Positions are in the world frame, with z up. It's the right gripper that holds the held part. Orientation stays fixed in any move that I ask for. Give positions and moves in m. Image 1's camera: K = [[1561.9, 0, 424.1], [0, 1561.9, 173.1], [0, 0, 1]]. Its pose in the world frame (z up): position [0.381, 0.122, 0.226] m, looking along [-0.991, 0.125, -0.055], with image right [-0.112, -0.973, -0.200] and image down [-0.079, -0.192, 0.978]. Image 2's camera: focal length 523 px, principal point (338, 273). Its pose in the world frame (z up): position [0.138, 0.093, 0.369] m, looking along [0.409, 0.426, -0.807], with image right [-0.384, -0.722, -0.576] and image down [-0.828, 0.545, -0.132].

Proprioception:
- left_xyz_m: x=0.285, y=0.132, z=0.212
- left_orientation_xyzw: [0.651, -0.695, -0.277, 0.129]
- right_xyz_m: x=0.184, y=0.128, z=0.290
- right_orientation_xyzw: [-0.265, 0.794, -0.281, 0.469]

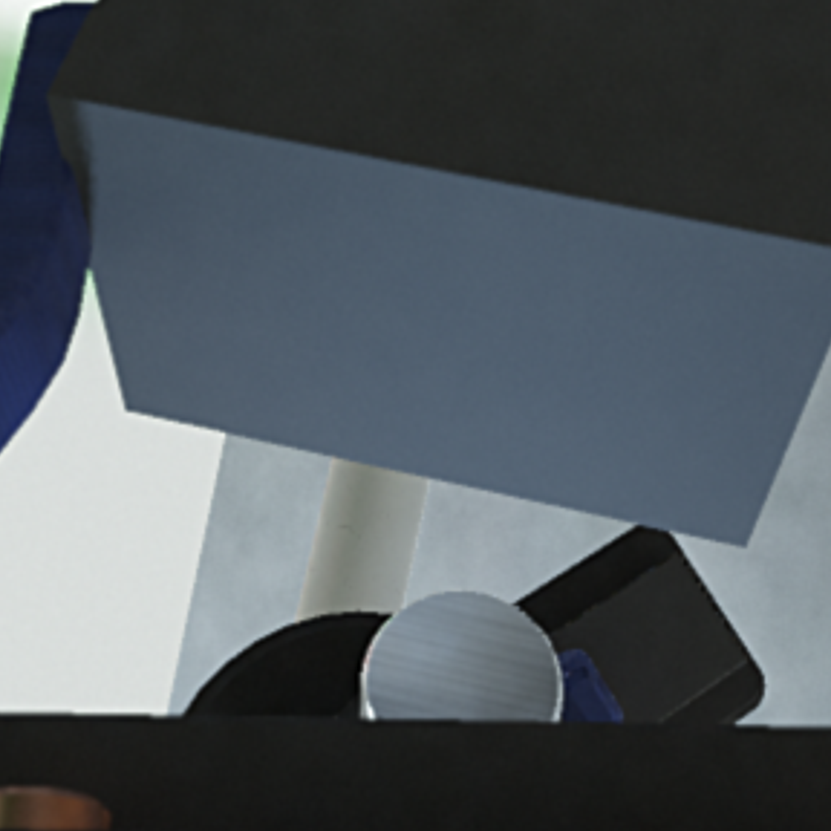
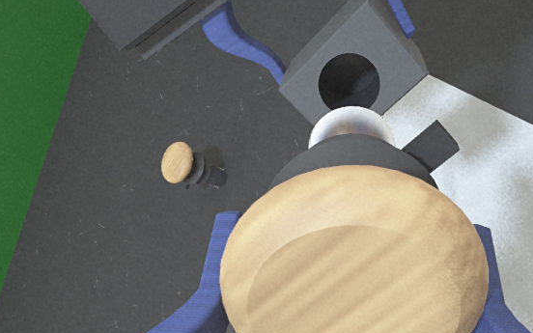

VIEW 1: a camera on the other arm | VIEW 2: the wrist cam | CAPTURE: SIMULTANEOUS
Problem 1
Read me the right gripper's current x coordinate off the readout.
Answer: 0.184 m

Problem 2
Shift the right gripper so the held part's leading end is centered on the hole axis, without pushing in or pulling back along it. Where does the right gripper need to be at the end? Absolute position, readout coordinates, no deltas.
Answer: x=0.182, y=0.132, z=0.287
